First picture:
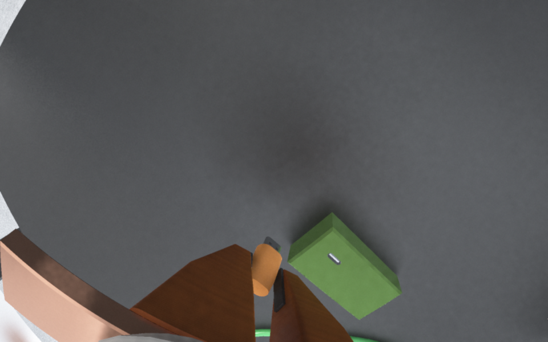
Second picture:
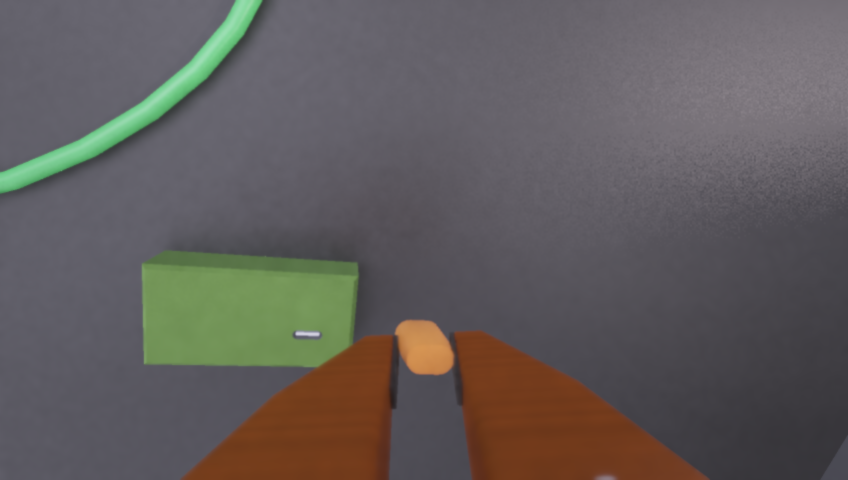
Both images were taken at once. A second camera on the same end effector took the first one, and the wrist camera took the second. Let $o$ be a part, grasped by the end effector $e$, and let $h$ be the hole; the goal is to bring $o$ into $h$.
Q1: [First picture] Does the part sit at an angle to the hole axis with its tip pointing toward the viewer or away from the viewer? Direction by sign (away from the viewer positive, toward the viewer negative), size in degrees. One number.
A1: -7
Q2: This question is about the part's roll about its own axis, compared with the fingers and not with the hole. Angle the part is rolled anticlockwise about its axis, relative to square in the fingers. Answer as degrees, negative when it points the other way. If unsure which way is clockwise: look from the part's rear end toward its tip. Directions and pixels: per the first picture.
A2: -7
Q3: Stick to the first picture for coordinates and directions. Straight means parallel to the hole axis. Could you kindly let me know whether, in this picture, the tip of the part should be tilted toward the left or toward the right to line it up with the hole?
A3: The tip should be tilted toward the left.
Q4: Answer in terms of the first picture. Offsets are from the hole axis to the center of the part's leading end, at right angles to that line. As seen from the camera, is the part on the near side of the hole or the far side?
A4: near
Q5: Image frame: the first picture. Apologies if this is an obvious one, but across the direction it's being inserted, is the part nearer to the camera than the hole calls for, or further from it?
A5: nearer
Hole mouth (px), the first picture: (334, 259)
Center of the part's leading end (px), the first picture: (273, 242)
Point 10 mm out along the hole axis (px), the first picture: (334, 272)
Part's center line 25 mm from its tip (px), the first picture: (256, 285)
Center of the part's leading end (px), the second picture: (413, 326)
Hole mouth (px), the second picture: (307, 335)
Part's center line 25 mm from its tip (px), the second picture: (429, 357)
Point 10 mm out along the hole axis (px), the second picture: (303, 351)
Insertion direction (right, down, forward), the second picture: [-0.18, -0.22, 0.96]
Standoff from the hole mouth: 10.4 mm
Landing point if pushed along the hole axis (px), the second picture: (408, 312)
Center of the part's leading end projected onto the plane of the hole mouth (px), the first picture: (277, 230)
